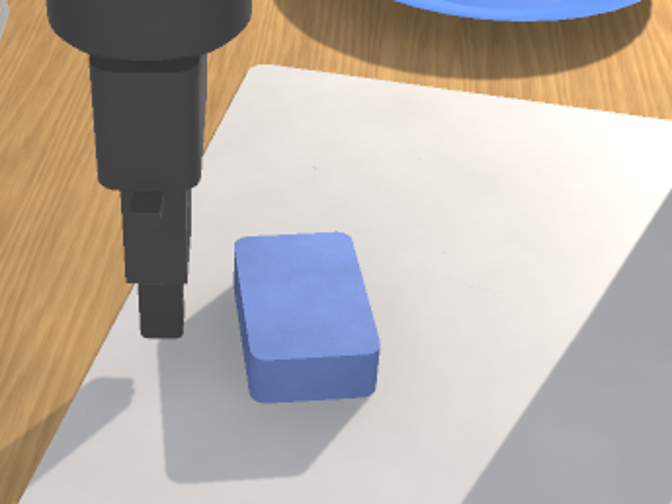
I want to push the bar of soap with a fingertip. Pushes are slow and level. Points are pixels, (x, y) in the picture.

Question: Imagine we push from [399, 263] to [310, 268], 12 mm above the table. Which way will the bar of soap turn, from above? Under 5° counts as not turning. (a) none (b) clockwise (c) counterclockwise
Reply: c
